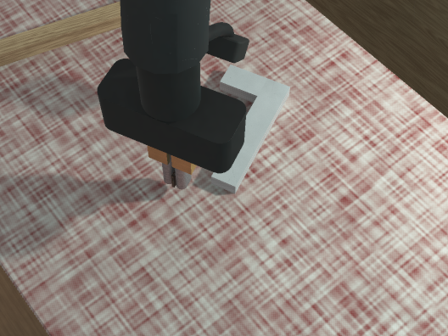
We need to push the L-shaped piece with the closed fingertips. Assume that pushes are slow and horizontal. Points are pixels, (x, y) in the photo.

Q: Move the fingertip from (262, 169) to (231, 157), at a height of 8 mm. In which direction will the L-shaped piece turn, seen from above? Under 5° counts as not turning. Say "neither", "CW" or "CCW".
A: CW
